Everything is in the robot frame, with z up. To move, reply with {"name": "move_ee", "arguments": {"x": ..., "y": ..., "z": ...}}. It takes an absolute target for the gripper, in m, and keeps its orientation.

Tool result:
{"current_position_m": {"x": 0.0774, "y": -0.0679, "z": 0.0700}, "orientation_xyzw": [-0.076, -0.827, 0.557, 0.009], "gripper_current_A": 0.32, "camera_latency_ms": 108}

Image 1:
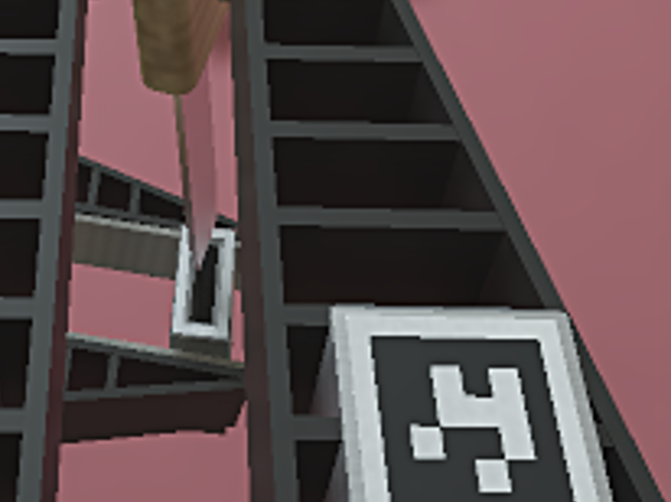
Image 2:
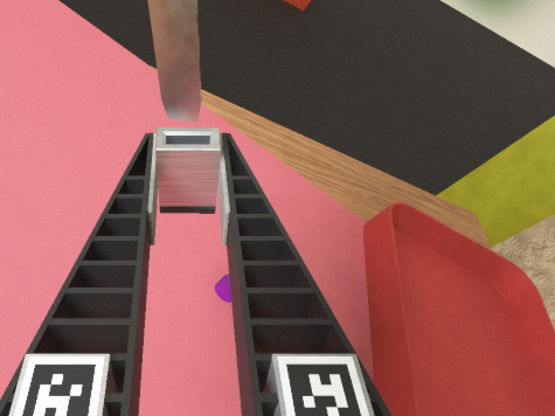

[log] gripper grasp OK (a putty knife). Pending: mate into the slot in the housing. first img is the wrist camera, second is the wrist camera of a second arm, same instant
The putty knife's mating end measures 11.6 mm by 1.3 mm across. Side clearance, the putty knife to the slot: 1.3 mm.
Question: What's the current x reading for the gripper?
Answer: 0.0774 m
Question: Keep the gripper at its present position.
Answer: {"name": "move_ee", "arguments": {"x": 0.0774, "y": -0.0679, "z": 0.0700}}
